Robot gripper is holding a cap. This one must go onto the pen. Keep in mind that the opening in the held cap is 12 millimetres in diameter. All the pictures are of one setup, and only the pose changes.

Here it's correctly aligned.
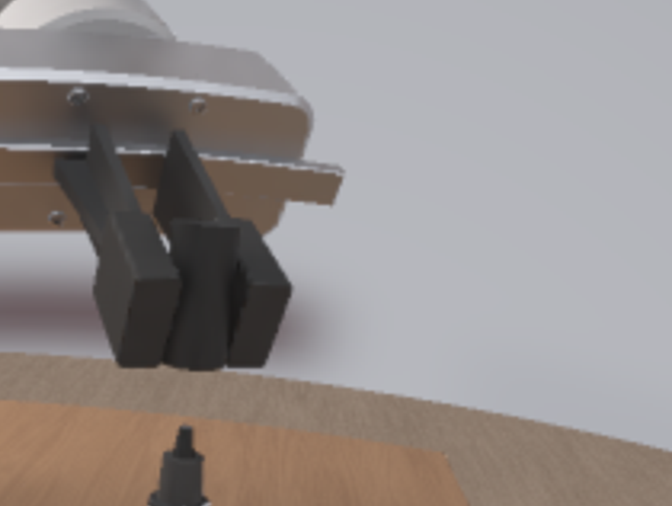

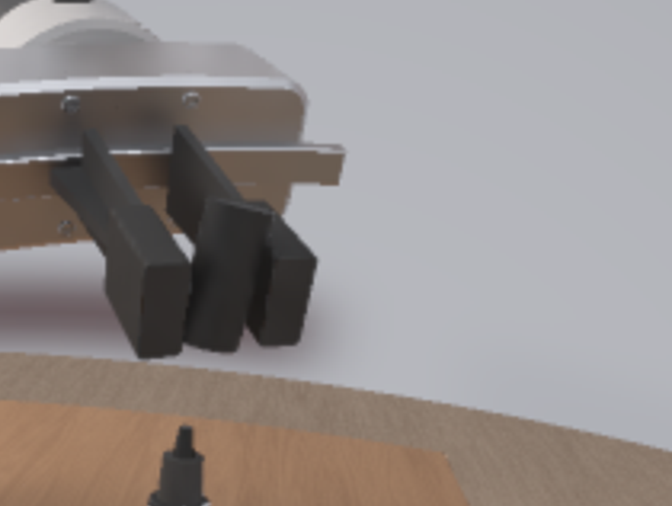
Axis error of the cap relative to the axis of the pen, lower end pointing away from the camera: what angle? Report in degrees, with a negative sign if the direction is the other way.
1
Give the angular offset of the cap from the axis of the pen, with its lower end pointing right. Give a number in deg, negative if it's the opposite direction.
-8
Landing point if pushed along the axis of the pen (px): (196, 428)

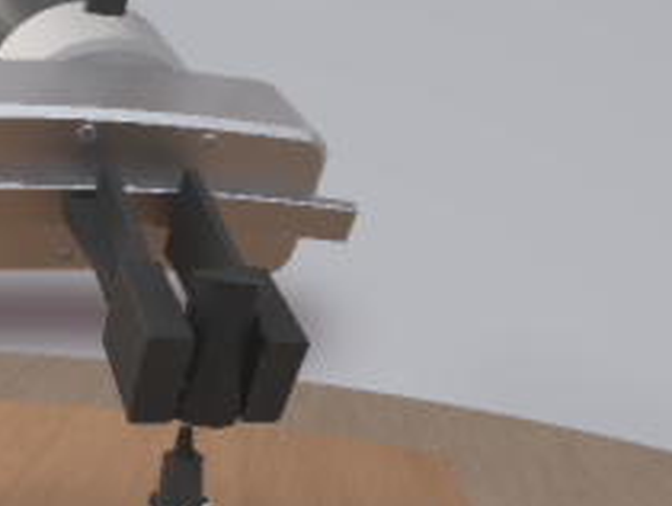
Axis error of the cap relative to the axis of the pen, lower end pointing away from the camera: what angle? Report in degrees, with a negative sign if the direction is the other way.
1
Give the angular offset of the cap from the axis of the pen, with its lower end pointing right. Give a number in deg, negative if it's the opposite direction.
-3
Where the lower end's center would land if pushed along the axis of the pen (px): (200, 438)
